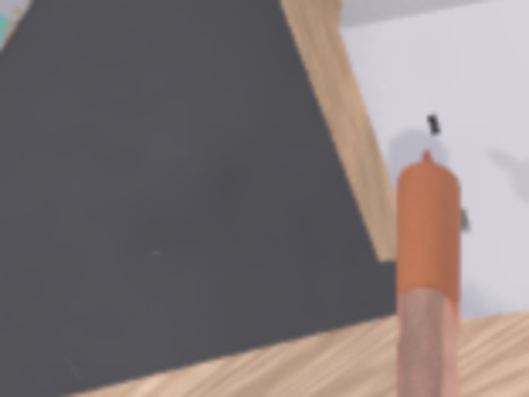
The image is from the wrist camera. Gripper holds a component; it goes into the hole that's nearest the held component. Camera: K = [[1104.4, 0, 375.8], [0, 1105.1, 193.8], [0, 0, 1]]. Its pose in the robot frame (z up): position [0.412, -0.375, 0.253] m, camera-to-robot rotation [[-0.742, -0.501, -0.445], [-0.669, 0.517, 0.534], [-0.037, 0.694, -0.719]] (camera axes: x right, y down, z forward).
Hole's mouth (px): [433, 124]
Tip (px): [429, 153]
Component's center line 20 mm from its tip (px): [428, 255]
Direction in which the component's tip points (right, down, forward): [0.04, -0.69, 0.72]
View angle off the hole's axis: 40.4 degrees
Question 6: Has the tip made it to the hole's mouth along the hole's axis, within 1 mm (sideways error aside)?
No
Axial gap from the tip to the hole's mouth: 8 mm
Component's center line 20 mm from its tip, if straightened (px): [428, 255]
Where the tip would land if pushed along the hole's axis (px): [429, 118]
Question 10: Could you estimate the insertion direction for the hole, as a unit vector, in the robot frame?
[0.00, 0.00, -1.00]
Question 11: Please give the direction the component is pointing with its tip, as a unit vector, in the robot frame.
[0.00, 0.00, -1.00]
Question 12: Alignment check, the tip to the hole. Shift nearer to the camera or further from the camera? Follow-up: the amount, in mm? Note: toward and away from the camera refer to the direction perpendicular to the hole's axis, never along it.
1 mm further
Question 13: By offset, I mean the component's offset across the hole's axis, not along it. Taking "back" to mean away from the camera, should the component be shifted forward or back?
back
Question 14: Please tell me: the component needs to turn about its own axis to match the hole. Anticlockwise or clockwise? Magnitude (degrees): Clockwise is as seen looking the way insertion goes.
Hard to tell from this view: probably between 34.0 degrees clockwise and 10.0 degrees anticlockwise. I'd look again from closer, or from another side.
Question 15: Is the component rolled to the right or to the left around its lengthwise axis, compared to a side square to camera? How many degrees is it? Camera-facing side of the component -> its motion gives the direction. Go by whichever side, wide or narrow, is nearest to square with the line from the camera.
Unclear from this view: probably between 56.0 degrees left and 12.0 degrees left. A closer look or another angle would help.
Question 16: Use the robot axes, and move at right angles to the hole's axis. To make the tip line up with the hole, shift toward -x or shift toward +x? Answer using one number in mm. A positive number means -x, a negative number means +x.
1
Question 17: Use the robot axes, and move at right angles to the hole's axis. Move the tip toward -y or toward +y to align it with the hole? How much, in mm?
0 mm
